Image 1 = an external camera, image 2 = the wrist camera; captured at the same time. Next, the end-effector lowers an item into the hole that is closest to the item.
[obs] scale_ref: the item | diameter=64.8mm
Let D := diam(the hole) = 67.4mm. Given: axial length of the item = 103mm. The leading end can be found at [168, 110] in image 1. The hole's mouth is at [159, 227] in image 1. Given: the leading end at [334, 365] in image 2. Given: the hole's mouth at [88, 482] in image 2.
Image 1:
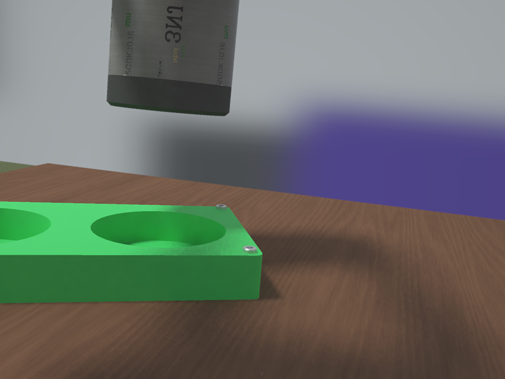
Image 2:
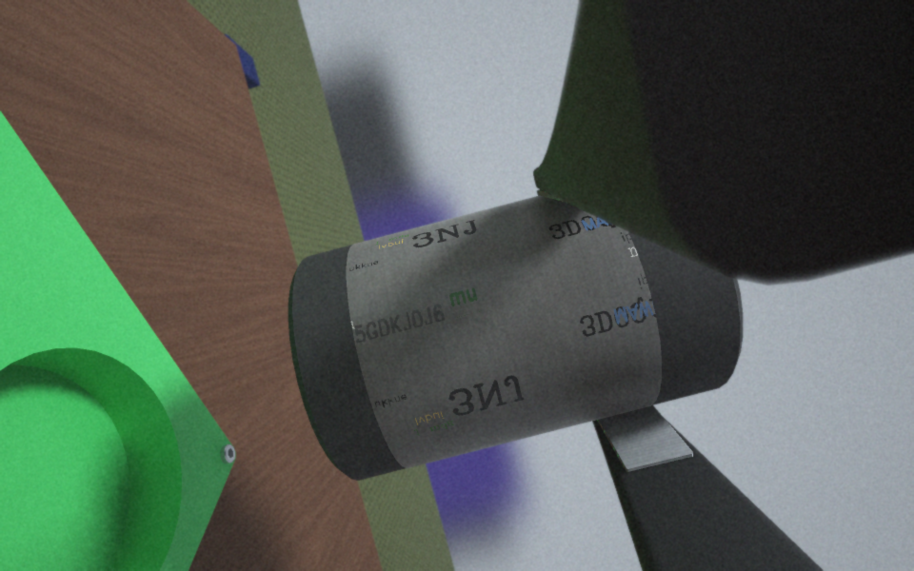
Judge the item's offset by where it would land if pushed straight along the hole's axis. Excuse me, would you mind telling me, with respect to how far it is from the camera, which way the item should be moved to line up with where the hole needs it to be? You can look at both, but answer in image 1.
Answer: Nearer the camera

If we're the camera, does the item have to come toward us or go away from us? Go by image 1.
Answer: toward us

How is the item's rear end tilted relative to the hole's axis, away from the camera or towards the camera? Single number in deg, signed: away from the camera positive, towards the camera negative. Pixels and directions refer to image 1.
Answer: +2

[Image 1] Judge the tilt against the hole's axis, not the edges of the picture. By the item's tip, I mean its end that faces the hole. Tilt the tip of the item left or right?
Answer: Right

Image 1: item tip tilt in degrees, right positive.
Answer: -2
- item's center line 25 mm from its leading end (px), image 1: [172, 62]
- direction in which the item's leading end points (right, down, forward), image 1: [-0.10, 0.98, 0.15]
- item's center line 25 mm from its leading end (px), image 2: [417, 344]
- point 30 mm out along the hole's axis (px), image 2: [203, 452]
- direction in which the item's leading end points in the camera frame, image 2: [-0.97, 0.25, 0.01]
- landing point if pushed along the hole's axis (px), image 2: [152, 414]
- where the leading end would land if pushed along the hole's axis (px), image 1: [164, 213]
